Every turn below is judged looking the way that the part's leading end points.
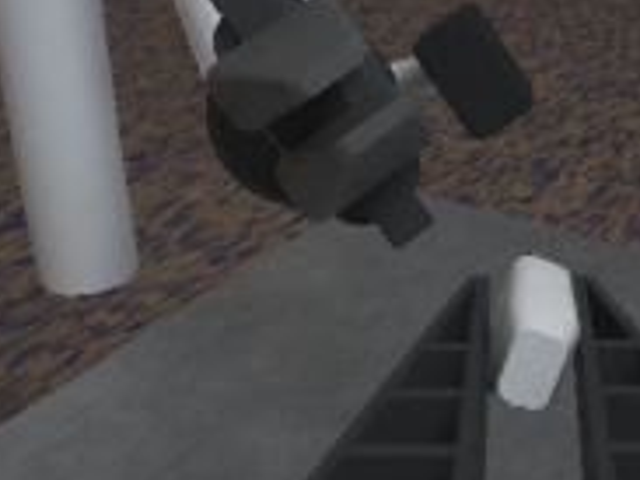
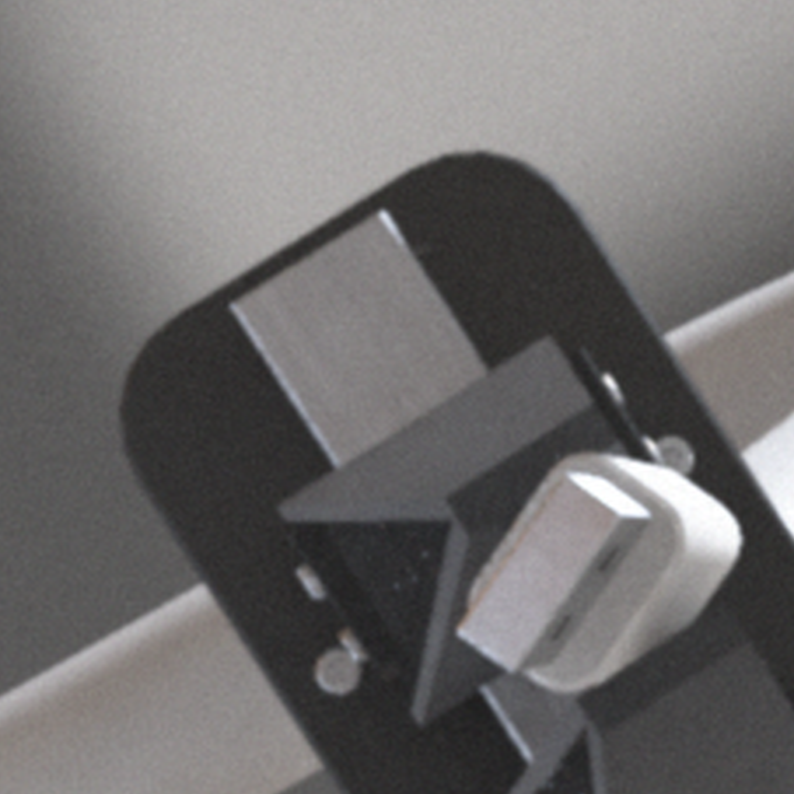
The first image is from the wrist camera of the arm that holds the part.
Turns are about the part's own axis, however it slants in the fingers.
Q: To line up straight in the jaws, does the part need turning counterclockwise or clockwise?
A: Counterclockwise
